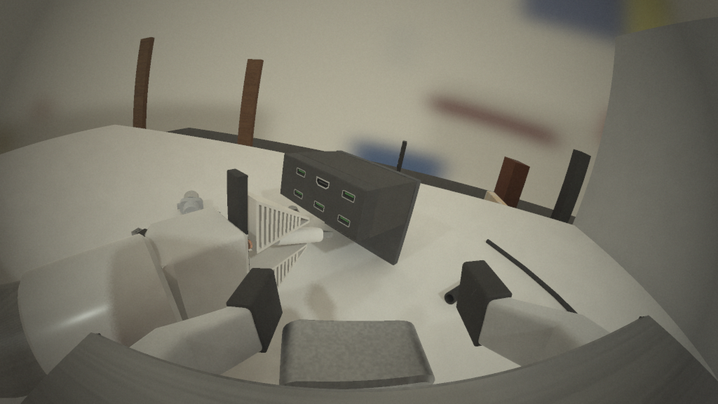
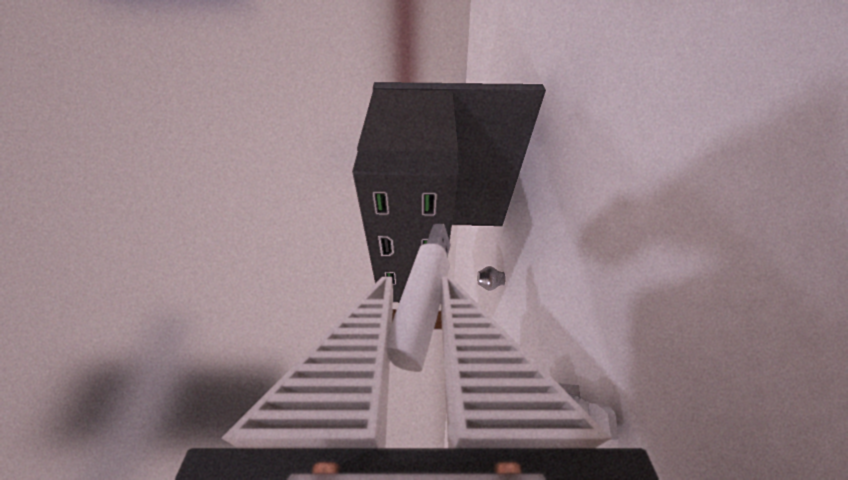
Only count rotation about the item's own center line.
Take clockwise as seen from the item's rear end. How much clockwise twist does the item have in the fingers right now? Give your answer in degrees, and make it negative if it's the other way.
-18
